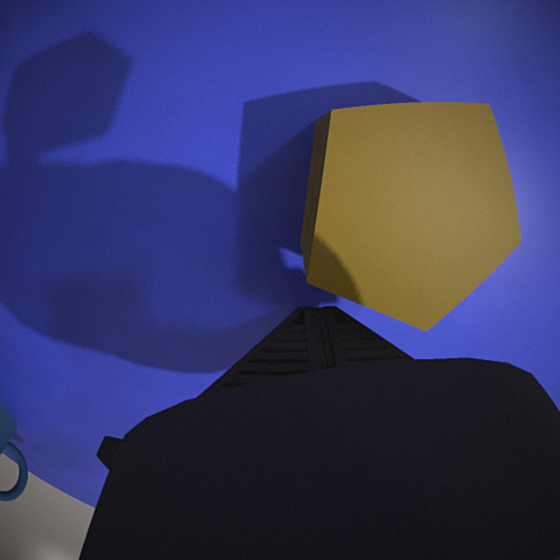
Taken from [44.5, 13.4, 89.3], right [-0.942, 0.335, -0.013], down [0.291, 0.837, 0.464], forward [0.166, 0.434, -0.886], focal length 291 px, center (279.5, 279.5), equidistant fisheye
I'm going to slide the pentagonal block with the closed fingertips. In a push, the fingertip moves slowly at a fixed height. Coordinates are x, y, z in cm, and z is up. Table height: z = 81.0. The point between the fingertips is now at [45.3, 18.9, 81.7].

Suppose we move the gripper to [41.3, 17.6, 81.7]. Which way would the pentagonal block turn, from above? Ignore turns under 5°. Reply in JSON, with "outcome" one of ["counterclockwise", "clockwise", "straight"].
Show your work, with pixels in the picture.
The push goes from [316, 322] to [429, 250].
In the picture, it goes mostly right.
The center of mass is at [407, 205]. Projected to the push's height, it's at [398, 199].
The push's line passes below the center of mass.
Pushing right, below the center of mass, turns it counterclockwise.
Answer: {"outcome": "counterclockwise"}
